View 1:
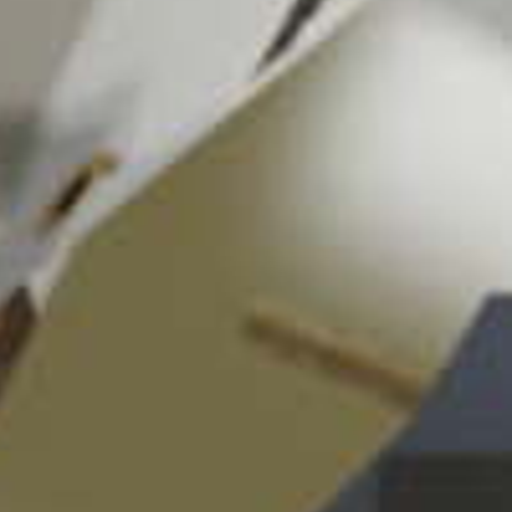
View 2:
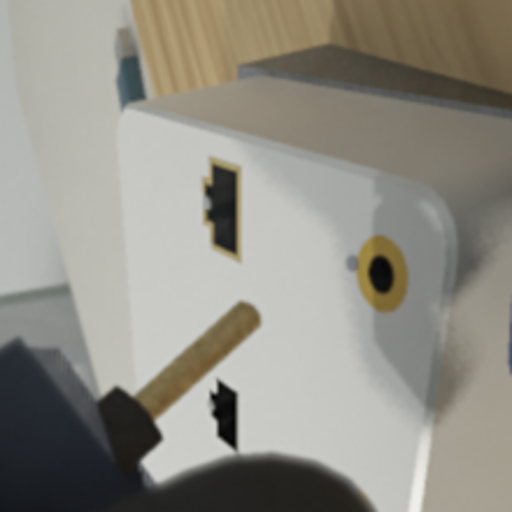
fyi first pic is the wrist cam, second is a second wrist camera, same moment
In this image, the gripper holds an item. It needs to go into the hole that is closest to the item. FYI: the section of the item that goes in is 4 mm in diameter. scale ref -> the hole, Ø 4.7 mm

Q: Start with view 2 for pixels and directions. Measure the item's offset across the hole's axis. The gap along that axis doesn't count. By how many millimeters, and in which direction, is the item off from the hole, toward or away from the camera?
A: 0.9 mm away from the camera
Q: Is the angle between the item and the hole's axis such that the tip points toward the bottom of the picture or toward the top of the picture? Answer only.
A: up
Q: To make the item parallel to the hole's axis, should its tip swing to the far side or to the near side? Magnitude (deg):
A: 6° to the far side
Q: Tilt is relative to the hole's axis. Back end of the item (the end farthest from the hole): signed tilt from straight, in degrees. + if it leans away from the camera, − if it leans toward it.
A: 6°
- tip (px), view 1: (253, 319)
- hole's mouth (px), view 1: (72, 194)
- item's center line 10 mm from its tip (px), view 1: (359, 364)
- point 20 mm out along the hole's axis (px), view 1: (273, 348)
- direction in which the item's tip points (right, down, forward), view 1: [-0.89, -0.34, 0.31]
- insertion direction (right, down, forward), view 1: [-0.79, -0.61, -0.02]
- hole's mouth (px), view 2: (381, 274)
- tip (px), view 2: (252, 310)
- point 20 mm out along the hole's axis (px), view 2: (237, 317)
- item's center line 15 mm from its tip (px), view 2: (157, 396)
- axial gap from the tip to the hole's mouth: 17.3 mm
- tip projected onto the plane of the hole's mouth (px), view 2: (376, 274)
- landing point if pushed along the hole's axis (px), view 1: (80, 186)
